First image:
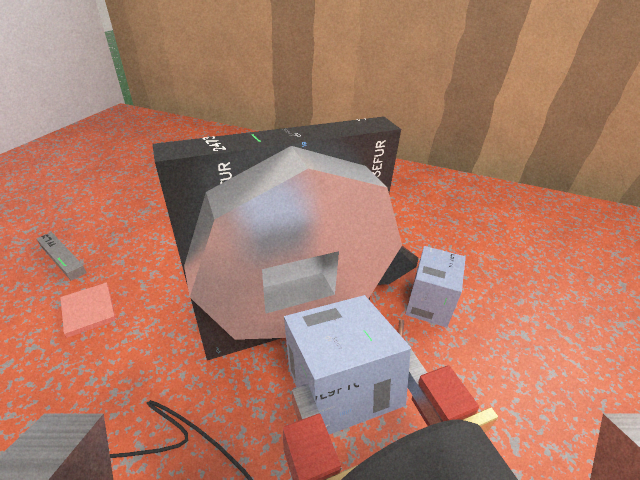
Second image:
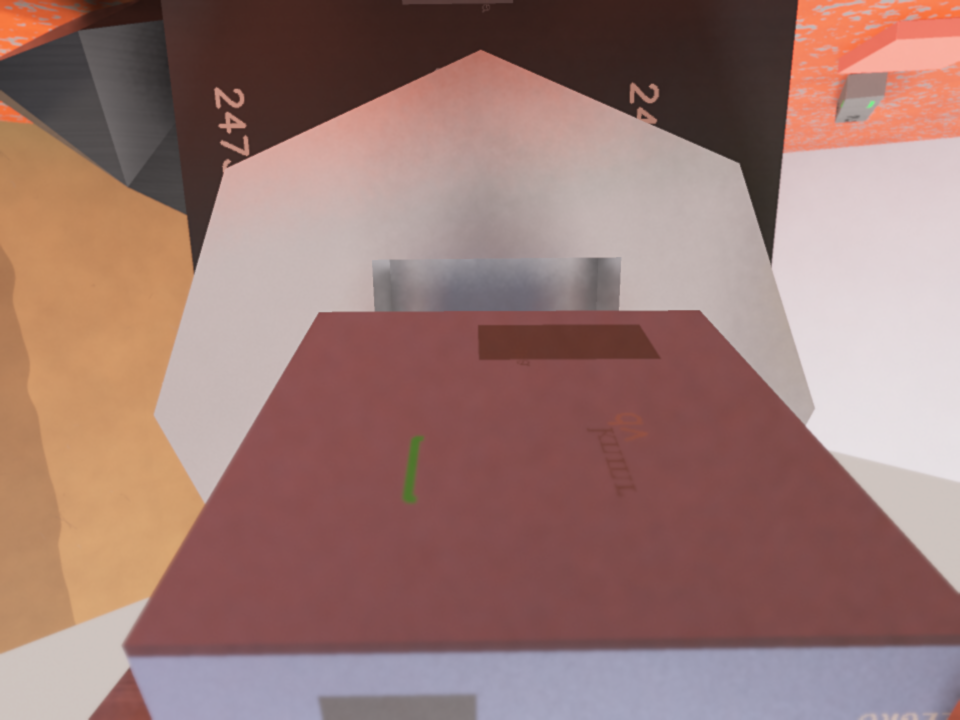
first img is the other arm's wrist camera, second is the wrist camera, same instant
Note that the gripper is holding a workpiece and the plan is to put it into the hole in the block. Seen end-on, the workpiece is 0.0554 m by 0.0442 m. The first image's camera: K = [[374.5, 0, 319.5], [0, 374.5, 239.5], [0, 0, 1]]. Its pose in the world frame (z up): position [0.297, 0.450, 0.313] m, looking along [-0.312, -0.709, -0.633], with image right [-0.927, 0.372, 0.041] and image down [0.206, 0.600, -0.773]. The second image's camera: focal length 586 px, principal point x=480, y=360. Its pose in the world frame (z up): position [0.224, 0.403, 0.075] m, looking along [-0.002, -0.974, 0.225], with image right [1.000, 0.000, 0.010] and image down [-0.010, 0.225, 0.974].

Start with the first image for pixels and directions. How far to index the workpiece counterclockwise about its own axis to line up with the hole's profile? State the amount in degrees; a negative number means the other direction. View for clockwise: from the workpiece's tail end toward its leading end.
0.6

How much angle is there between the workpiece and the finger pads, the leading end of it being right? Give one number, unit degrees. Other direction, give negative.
1.0

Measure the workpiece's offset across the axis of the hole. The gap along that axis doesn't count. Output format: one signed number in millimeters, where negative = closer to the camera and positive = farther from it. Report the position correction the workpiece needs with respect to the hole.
1.8

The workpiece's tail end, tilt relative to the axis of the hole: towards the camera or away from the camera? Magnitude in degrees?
Towards, 13.8°

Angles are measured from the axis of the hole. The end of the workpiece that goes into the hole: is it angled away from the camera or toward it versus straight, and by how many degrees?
Away from the camera, 13.8°
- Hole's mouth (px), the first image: x=301, y=283
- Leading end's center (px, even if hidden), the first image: x=326, y=332
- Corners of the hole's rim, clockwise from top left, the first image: x=261, y=269, x=339, y=251, x=334, y=294, x=265, y=313
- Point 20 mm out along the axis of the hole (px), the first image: x=310, y=301
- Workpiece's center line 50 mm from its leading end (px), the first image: x=360, y=387
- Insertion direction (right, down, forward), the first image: [-0.37, -0.60, 0.71]
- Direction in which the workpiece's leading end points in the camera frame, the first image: [-0.36, -0.39, 0.85]
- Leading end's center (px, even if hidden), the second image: x=506, y=435
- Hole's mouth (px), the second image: x=496, y=357
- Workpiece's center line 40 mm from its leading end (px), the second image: x=528, y=658
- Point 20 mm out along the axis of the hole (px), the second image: x=499, y=377
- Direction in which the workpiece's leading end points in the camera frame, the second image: [-0.02, -0.46, 0.89]
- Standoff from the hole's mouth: 49.8 mm
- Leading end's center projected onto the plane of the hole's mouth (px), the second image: x=497, y=364
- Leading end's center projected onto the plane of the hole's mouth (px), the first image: x=301, y=281
